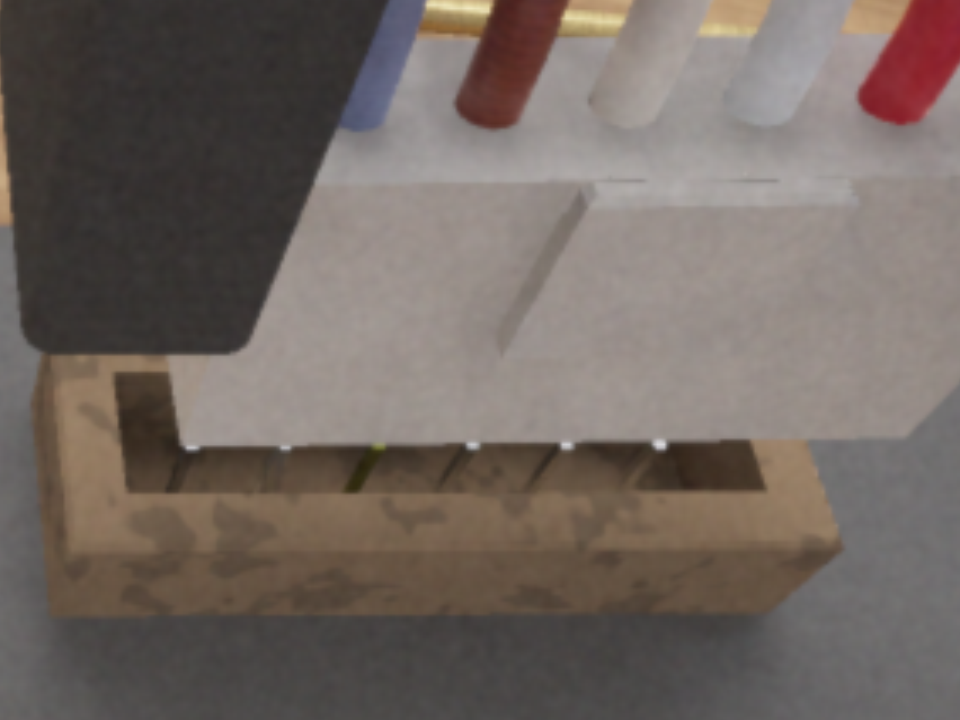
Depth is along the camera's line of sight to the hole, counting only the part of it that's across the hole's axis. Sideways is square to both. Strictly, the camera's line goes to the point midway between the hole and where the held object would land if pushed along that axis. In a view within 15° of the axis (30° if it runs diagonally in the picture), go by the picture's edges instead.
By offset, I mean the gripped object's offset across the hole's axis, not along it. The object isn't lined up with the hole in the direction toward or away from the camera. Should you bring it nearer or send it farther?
Farther
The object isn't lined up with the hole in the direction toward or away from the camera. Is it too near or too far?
Too near
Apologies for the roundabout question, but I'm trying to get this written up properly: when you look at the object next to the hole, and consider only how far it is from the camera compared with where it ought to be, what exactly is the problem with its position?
It's too close to the camera
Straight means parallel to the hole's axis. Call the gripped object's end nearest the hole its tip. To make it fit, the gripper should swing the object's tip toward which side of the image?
Left
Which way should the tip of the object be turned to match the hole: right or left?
Left
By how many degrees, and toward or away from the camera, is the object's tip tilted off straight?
2 degrees, toward the camera.
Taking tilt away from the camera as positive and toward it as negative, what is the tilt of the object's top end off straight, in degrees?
+2°
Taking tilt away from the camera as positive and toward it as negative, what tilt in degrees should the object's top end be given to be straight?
-2°
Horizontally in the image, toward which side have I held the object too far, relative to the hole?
The right.
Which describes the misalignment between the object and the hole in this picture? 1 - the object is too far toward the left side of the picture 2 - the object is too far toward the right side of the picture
2
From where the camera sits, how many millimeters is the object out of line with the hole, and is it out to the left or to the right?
3 mm, to the right
